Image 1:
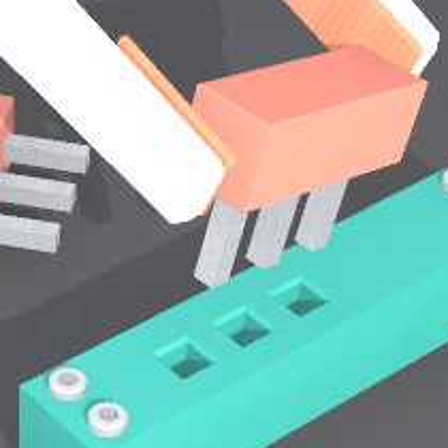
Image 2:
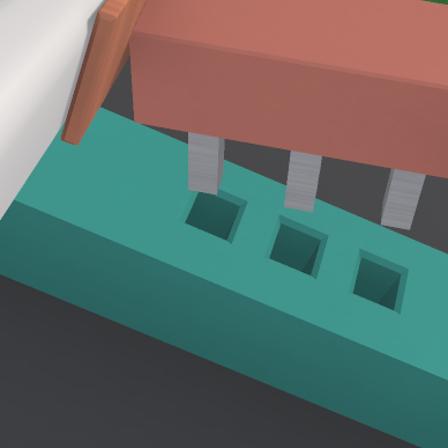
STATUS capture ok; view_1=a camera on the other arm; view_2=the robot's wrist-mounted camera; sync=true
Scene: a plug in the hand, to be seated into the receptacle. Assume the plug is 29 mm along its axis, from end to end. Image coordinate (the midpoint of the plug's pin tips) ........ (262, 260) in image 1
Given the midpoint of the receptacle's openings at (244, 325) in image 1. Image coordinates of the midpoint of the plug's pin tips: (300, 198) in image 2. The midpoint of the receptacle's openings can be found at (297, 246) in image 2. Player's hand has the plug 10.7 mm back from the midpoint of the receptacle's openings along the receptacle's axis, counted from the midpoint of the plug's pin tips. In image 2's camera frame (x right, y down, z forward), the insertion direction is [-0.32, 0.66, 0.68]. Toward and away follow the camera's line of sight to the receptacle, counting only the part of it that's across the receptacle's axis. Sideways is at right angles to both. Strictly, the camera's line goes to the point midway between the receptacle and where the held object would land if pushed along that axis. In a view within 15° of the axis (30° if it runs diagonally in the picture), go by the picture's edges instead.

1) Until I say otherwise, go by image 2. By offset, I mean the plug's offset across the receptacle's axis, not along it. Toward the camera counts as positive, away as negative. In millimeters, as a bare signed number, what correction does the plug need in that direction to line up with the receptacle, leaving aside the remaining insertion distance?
-1.4
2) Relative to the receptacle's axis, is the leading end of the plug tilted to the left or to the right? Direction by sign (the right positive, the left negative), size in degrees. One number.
13
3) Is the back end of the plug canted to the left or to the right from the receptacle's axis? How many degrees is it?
left, 13°
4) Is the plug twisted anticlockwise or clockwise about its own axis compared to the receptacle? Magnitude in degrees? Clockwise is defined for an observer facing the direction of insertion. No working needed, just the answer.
anticlockwise, 5°
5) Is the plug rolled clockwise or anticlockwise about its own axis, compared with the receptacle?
anticlockwise
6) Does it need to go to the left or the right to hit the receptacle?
right
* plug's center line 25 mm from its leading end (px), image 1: (310, 106)
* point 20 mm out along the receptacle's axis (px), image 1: (258, 219)
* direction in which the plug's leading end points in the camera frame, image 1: [-0.20, 0.75, 0.63]
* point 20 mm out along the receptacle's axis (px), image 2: (349, 158)
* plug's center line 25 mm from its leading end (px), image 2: (322, 48)
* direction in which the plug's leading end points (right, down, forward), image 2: [-0.09, 0.72, 0.68]
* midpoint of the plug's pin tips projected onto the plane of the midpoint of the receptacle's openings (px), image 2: (275, 243)
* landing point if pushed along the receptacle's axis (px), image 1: (254, 315)
